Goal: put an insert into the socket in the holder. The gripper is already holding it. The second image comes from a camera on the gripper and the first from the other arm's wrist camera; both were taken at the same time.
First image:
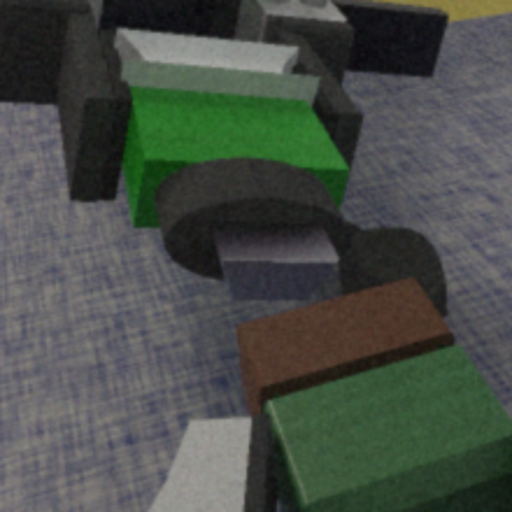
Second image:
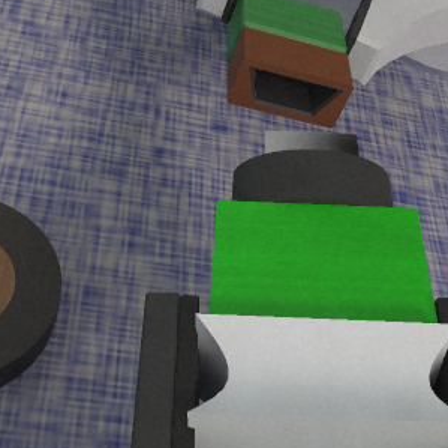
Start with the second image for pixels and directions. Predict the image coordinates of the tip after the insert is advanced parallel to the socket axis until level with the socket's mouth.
(304, 99)
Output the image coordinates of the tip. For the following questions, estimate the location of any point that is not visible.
(309, 144)
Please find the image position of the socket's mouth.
(289, 94)
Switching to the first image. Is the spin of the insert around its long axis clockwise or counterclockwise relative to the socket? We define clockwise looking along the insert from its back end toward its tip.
Counterclockwise
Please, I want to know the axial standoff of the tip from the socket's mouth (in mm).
11.4
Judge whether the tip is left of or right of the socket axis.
Left
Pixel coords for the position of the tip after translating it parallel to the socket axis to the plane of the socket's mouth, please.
(306, 346)
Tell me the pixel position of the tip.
(276, 280)
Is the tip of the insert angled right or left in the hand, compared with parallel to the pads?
Left
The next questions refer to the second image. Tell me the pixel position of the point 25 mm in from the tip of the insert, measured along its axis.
(315, 264)
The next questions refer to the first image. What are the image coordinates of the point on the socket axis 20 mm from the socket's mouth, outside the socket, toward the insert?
(279, 233)
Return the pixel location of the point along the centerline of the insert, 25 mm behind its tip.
(234, 172)
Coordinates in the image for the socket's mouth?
(331, 338)
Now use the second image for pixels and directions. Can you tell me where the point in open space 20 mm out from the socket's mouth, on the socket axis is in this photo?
(296, 177)
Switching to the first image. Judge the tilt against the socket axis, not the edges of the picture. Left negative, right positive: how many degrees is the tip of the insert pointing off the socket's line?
-2°
